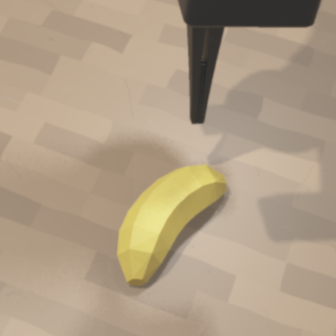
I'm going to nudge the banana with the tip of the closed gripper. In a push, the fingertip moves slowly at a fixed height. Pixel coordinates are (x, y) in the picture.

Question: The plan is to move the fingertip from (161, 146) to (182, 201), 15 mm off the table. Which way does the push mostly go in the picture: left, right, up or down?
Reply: down

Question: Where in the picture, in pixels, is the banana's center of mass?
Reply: (167, 212)

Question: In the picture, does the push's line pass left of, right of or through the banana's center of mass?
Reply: Right of it

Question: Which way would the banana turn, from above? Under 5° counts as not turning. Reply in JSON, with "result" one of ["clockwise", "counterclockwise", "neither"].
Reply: {"result": "clockwise"}
